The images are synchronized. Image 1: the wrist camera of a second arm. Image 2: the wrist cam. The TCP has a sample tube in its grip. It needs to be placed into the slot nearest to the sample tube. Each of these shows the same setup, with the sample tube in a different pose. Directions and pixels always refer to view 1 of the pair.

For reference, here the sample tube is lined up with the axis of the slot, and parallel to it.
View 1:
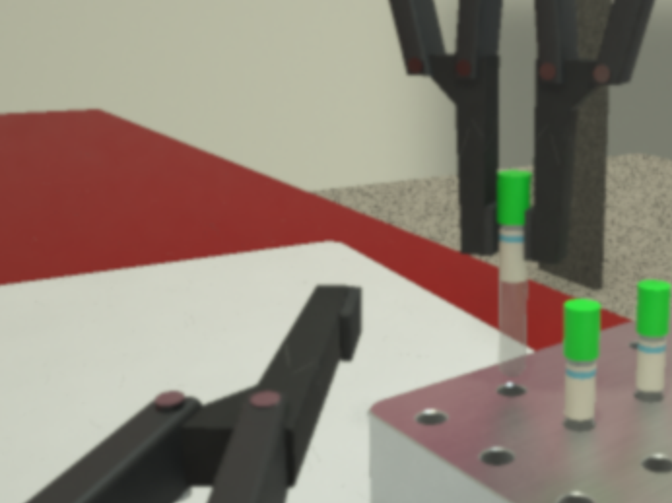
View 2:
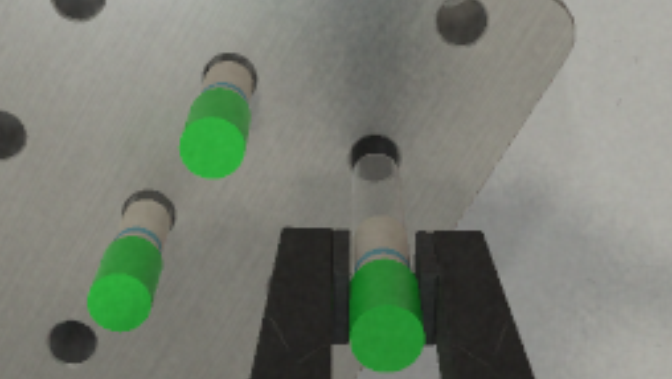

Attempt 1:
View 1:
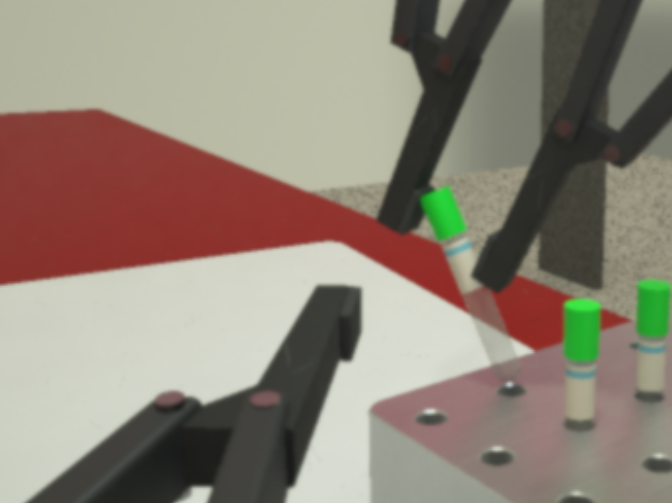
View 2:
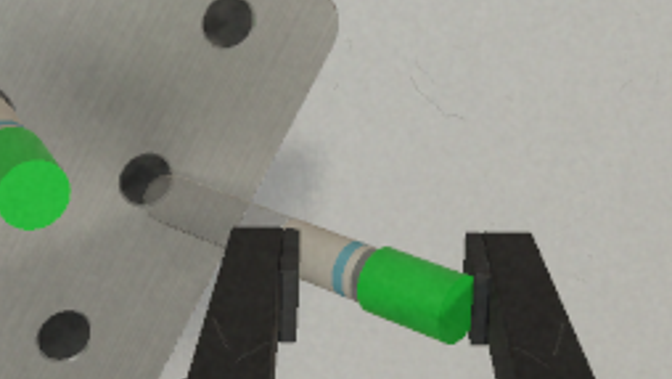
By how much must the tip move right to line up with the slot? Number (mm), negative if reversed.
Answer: -0.2
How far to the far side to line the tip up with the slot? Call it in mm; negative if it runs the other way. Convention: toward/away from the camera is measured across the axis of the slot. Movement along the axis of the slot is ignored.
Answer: -1.4
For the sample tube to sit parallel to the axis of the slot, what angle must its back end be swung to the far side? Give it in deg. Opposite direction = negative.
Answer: -9
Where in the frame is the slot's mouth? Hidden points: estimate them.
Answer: (511, 390)
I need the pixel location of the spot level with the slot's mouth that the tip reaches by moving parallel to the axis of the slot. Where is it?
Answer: (512, 388)
